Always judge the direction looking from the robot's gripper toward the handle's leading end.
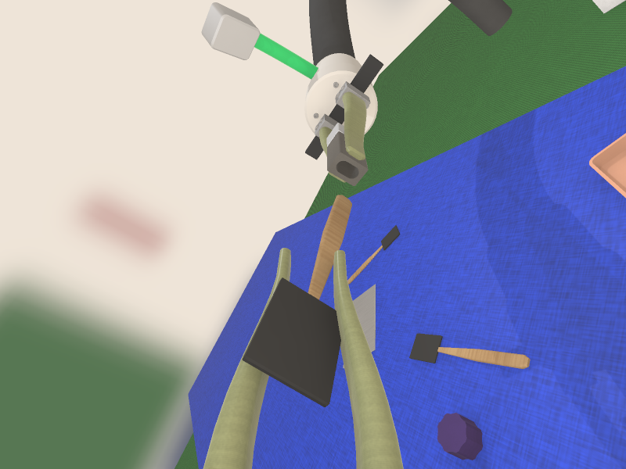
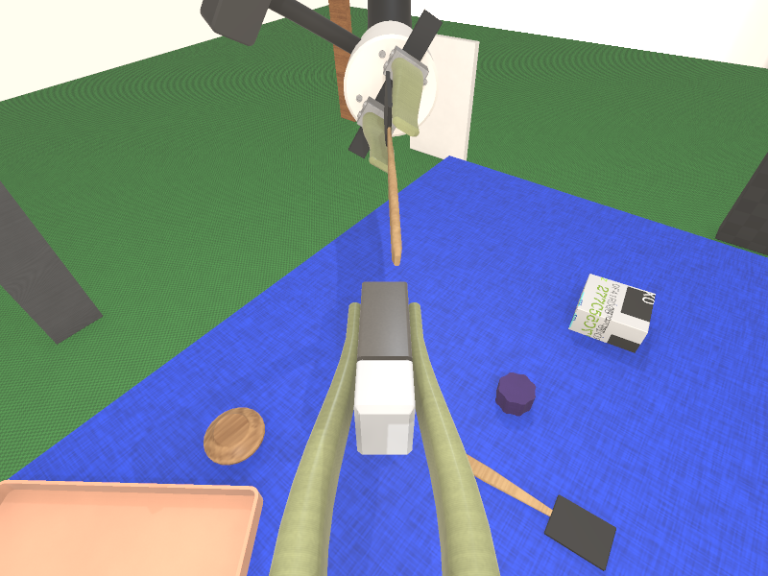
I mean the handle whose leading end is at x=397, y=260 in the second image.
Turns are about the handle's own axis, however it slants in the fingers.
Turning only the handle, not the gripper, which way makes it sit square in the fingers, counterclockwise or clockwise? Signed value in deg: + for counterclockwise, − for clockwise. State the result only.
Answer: 29

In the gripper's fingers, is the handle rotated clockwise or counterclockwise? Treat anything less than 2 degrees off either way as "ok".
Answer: Clockwise
